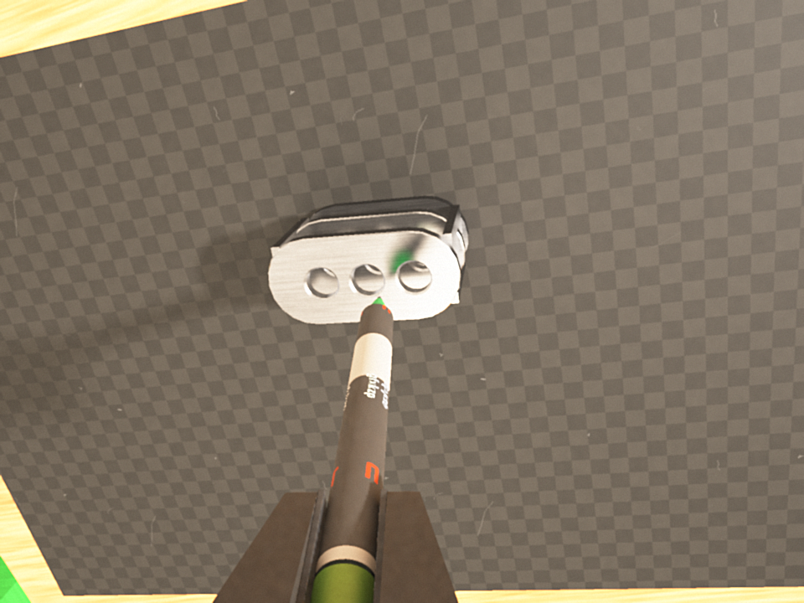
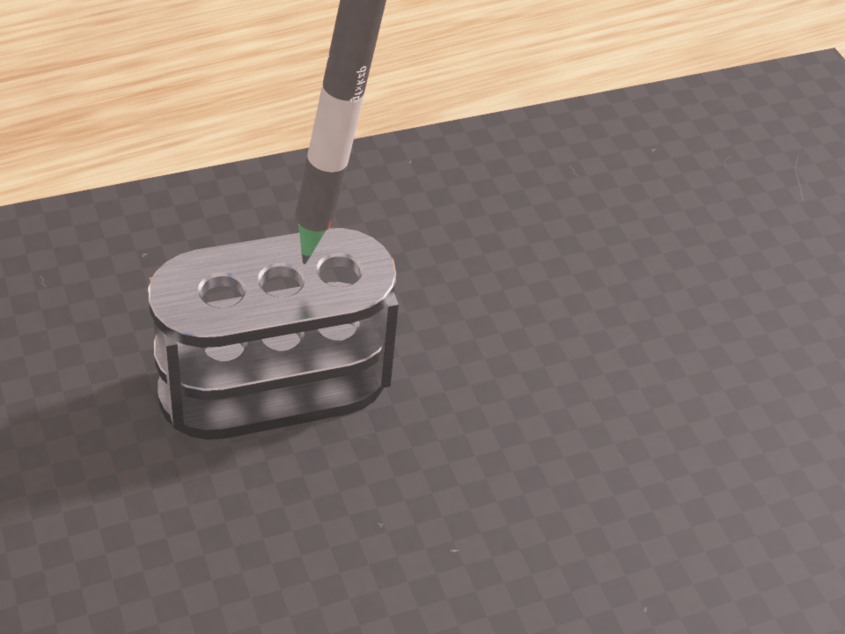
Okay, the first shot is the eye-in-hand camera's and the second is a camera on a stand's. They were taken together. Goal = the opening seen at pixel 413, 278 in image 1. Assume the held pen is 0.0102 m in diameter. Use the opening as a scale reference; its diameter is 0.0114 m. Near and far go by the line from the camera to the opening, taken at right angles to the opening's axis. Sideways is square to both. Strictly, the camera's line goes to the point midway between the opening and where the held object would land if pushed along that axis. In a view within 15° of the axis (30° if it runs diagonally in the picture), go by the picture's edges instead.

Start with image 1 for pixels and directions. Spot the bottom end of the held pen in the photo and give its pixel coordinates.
(379, 297)
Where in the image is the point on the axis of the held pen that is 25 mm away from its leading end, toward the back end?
(375, 330)
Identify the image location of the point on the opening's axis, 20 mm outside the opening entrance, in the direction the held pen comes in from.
(404, 302)
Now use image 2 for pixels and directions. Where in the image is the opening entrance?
(339, 269)
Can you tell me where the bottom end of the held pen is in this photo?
(304, 262)
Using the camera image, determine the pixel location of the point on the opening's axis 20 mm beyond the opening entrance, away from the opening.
(342, 218)
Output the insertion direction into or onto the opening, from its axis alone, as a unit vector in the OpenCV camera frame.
[-0.08, 0.66, 0.75]
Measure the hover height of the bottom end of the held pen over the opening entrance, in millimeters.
8
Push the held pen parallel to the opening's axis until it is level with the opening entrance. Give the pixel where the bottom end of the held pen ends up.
(303, 283)
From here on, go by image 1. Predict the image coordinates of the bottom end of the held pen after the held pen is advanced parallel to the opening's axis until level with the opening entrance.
(384, 287)
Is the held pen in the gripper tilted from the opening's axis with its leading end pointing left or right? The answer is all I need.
Left
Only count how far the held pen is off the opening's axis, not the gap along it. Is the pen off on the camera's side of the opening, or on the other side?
the other side
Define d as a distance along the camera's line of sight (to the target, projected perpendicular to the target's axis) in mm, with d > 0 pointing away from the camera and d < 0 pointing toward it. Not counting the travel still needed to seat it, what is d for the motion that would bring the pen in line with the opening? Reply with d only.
-8
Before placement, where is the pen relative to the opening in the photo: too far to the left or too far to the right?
It's too far to the left.
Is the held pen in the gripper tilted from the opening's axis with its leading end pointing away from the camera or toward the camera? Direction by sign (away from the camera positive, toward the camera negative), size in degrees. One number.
4
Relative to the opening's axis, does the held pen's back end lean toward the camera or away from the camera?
Toward
